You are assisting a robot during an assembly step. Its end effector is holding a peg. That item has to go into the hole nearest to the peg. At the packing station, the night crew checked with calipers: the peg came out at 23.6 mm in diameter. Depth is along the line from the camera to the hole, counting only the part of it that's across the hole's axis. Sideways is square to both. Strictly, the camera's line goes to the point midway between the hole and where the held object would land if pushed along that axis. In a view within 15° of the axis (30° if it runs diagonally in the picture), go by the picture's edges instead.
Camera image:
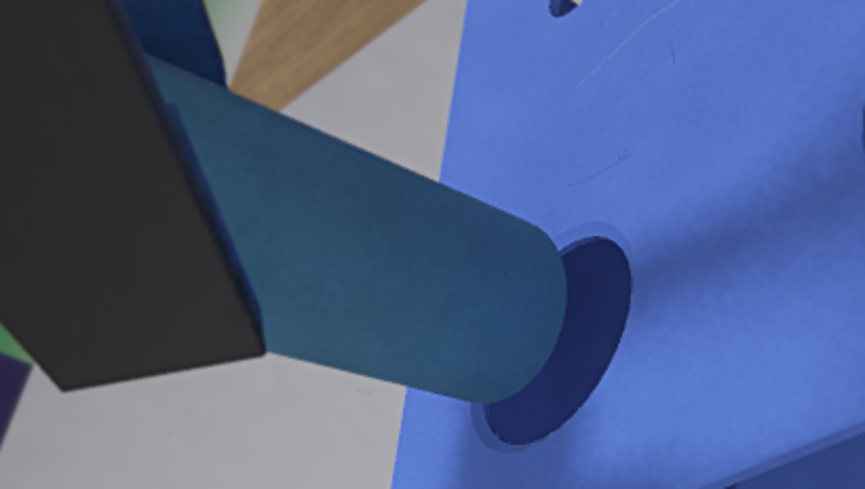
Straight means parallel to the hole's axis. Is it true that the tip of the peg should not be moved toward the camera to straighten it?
No
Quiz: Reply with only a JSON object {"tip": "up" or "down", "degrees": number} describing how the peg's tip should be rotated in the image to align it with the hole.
{"tip": "down", "degrees": 7}
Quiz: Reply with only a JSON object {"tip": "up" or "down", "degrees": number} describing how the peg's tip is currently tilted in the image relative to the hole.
{"tip": "up", "degrees": 7}
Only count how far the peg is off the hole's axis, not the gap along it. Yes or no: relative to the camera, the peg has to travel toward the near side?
Yes
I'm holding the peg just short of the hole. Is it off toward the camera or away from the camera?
It's off away from the camera.
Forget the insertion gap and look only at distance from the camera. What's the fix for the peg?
Move it toward the camera.
